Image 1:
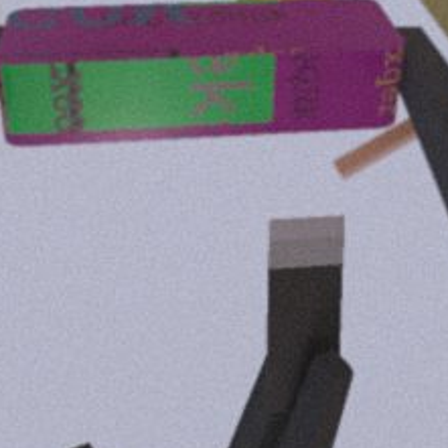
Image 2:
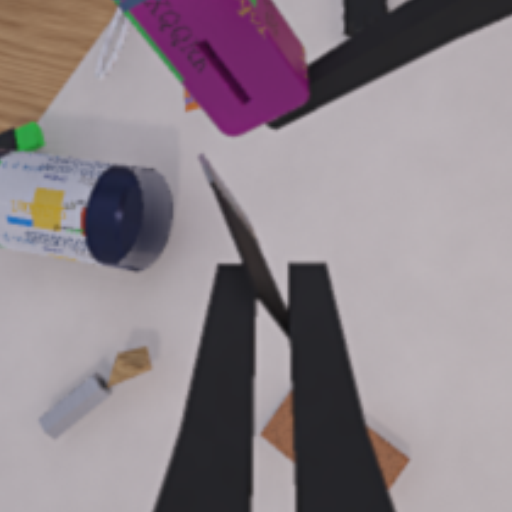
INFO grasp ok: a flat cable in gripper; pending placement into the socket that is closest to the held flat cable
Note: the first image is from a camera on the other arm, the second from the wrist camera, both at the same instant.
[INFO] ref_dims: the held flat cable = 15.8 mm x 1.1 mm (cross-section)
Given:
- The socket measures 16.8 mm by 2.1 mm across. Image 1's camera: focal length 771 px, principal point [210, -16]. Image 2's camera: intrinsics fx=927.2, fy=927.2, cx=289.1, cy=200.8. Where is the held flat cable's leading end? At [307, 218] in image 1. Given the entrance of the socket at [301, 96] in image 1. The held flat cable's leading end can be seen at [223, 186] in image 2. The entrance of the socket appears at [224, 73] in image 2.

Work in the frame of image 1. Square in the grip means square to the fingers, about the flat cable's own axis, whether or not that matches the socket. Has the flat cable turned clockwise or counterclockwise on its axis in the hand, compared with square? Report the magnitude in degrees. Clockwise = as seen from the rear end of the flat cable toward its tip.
29° counterclockwise

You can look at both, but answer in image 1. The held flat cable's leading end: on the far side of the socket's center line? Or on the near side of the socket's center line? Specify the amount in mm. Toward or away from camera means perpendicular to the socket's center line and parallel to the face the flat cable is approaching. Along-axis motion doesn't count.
2 mm to the far side

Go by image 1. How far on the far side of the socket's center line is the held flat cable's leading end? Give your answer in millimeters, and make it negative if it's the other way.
2

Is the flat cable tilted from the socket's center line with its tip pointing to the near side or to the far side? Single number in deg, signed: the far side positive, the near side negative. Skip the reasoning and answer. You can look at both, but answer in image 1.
17

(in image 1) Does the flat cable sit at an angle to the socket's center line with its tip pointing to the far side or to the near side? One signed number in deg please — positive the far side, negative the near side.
17

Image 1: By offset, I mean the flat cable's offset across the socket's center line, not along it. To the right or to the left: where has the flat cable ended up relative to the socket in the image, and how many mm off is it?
To the right, 3 mm

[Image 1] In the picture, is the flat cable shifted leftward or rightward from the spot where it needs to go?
It's shifted rightward.

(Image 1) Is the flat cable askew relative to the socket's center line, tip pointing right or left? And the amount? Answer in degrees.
2° left

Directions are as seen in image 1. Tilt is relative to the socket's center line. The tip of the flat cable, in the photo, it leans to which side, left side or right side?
left
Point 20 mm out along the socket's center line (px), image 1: [295, 183]
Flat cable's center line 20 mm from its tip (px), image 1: [304, 311]
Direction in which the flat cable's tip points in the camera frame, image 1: [0.01, -0.99, -0.11]
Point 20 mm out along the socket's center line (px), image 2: [222, 135]
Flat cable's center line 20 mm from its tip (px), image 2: [248, 246]
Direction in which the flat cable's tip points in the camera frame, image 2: [-0.26, -0.49, 0.83]
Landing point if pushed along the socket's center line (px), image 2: [226, 89]
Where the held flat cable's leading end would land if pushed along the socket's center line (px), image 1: [316, 91]

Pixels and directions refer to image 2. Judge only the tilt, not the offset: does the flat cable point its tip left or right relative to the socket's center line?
Left

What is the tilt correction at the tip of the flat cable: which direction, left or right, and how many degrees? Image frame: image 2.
Right, 13°
